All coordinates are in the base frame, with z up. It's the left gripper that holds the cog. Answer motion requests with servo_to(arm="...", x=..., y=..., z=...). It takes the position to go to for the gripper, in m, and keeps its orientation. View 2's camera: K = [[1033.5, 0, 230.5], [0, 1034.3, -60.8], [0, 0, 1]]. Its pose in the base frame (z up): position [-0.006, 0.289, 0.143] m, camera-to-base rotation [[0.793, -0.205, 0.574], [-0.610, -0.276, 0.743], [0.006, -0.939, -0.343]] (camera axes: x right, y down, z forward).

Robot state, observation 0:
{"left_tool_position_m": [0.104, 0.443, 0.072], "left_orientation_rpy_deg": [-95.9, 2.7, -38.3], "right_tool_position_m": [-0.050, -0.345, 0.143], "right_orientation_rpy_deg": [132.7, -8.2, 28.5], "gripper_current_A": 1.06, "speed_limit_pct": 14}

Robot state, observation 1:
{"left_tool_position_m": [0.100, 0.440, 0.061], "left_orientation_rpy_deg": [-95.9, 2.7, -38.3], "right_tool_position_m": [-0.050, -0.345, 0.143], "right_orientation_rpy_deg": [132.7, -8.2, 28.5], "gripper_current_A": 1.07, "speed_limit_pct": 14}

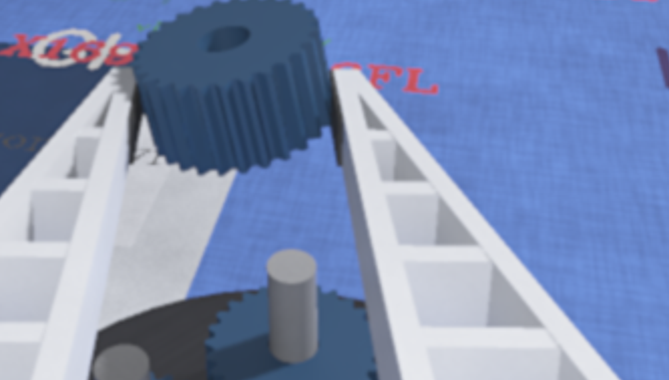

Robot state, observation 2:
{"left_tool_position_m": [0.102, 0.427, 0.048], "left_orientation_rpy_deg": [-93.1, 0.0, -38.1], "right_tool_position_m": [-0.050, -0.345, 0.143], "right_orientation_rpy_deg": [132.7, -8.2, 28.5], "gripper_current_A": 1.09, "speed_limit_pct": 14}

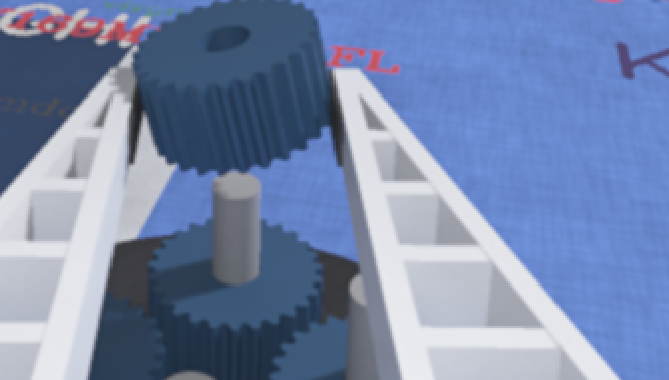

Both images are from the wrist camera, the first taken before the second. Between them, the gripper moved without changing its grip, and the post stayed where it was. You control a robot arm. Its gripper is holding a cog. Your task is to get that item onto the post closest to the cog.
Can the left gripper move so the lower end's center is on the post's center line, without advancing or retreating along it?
servo_to(arm="left", x=0.101, y=0.428, z=0.048)
